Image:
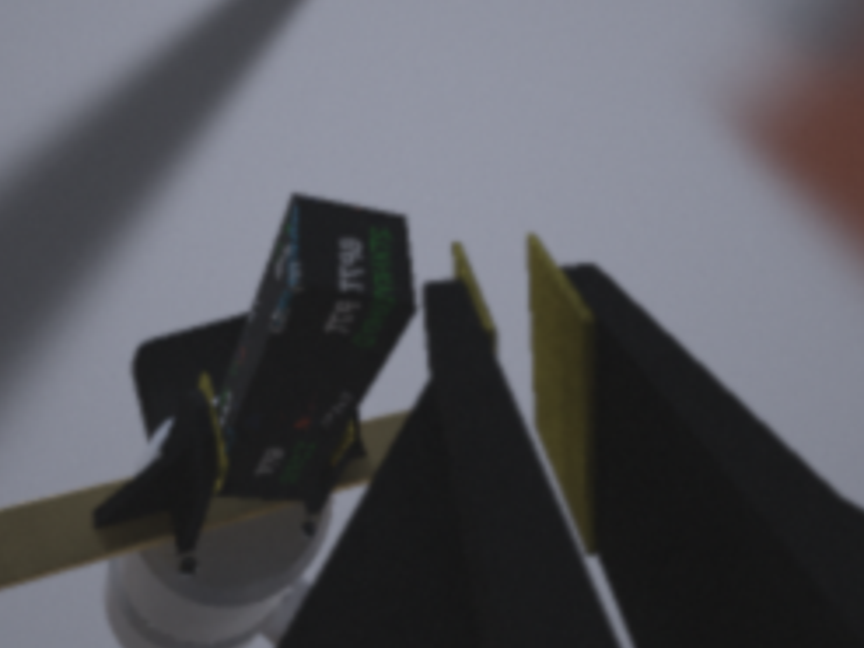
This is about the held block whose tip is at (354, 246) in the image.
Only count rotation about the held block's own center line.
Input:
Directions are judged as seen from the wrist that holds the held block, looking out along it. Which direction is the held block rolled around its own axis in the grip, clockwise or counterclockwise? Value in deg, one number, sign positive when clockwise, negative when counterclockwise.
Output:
-19
